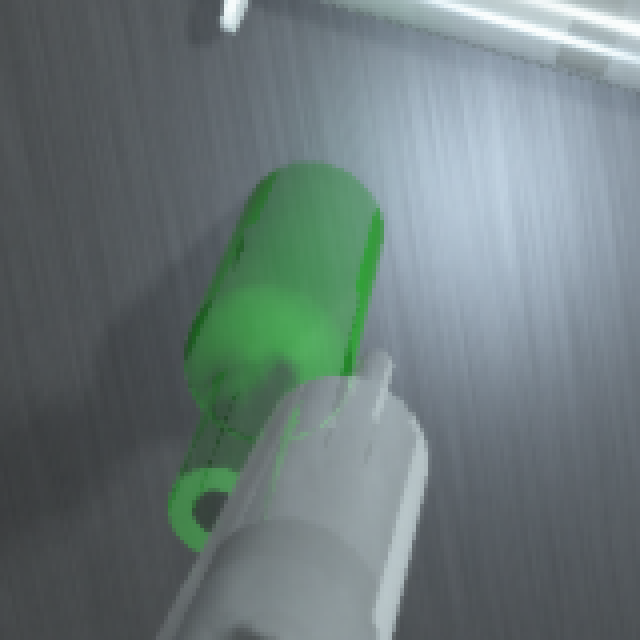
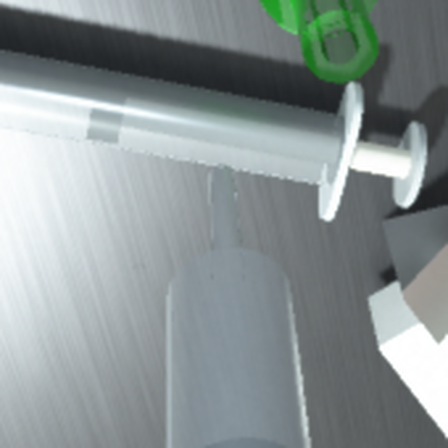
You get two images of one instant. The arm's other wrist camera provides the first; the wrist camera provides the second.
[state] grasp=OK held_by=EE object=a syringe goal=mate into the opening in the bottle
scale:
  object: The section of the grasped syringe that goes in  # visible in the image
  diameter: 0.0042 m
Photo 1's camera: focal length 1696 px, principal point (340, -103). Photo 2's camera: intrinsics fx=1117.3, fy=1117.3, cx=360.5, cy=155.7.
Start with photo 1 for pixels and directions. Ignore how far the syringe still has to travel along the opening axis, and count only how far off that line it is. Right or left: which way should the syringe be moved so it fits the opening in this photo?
left
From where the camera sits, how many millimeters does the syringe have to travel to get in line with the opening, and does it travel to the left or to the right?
11.6 mm, to the left
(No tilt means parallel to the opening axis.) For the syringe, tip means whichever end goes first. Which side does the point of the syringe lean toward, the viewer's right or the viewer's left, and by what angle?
The viewer's right, 3°
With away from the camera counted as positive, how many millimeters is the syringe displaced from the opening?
-21.4 mm
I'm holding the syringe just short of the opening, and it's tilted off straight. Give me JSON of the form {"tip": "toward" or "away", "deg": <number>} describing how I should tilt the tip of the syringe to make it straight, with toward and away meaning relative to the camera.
{"tip": "toward", "deg": 9}
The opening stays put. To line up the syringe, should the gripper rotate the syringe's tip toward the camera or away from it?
Rotate the tip 9° toward the camera.
